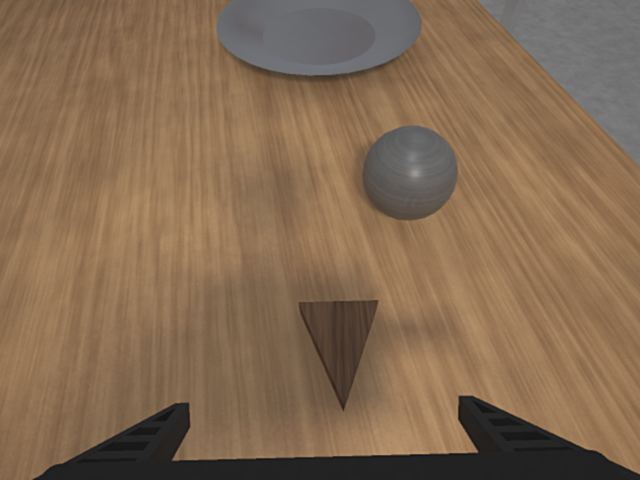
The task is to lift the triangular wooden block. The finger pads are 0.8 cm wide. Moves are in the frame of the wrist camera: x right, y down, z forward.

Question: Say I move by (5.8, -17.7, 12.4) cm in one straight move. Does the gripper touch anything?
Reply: No.
